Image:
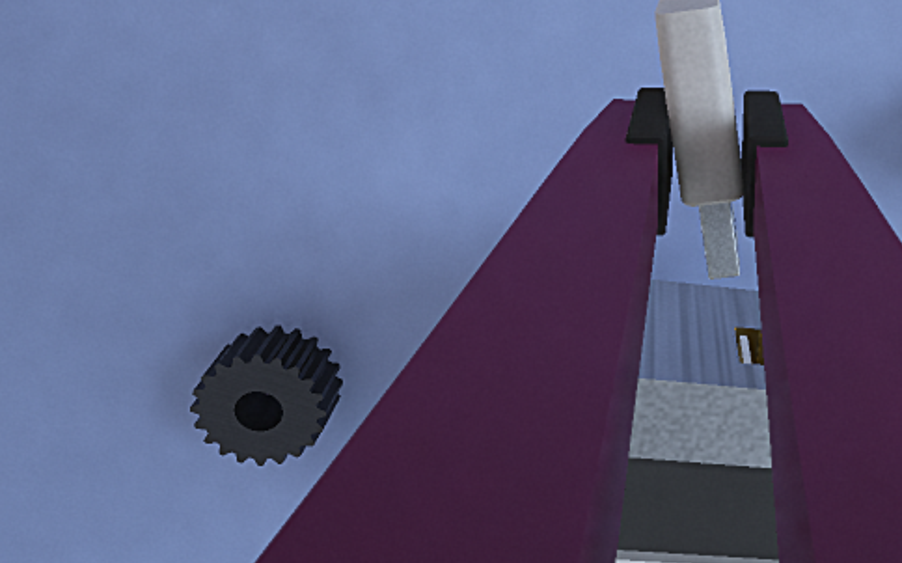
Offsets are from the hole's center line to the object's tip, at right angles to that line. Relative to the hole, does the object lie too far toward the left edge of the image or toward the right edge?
It lies too far toward the left edge.
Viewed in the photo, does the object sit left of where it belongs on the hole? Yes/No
Yes
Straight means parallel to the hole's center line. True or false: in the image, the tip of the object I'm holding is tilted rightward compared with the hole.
True
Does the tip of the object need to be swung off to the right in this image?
No.
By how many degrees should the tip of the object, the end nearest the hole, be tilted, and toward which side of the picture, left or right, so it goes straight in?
17° to the left
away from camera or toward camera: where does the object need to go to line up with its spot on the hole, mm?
away from camera, 24 mm
